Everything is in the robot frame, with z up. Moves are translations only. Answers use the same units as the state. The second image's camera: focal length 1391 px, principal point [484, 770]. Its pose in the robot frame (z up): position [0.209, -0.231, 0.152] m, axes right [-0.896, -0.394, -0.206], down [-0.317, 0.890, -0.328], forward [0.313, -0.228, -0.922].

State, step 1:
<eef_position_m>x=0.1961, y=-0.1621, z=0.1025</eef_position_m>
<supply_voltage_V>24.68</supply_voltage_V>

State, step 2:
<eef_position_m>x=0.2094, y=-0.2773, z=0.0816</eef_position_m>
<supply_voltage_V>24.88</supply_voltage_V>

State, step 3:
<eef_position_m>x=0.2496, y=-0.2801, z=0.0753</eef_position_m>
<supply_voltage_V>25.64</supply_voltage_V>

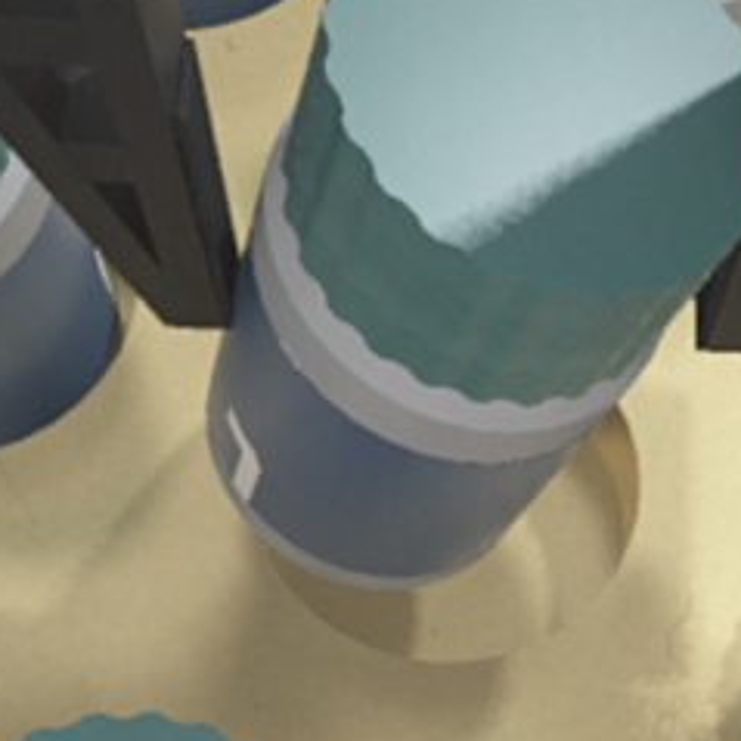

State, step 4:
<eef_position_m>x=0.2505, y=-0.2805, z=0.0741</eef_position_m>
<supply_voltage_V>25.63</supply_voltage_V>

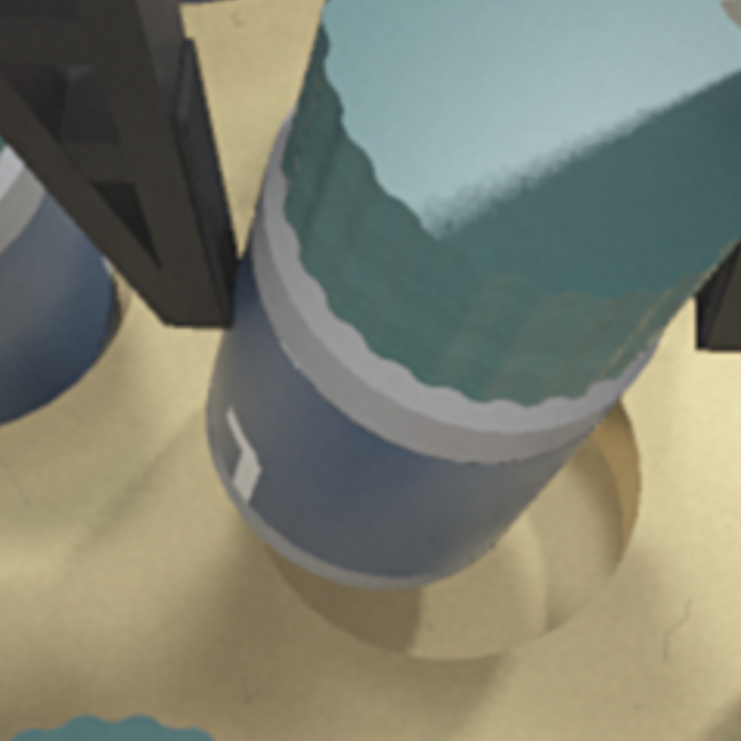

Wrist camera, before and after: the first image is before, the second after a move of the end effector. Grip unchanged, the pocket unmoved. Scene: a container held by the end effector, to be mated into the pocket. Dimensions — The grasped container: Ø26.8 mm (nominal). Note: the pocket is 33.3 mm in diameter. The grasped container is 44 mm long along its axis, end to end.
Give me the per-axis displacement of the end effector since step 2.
x=0.0411, y=-0.0032, z=-0.0075

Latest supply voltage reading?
25.63 V

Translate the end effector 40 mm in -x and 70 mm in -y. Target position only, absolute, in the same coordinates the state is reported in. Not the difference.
x=0.2105, y=-0.3505, z=0.0741
